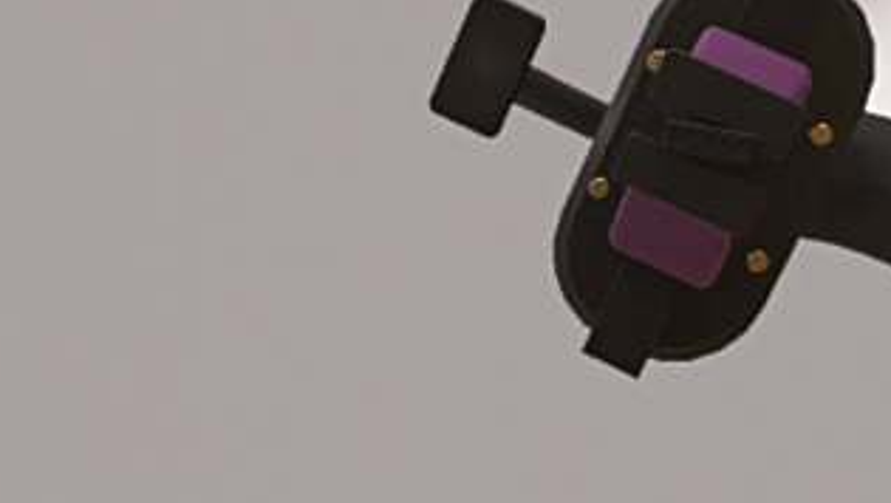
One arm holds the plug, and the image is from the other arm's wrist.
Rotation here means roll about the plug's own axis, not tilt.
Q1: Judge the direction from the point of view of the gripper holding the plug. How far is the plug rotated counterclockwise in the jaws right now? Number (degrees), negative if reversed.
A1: -14
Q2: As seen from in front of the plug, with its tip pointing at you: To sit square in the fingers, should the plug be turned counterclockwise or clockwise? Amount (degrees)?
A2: 14 degrees clockwise
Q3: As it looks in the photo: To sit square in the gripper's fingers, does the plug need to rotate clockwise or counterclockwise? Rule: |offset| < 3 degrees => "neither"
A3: clockwise
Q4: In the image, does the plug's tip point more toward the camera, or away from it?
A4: toward
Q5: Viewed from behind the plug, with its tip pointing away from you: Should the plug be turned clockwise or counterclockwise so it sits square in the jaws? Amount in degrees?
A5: 14 degrees counterclockwise
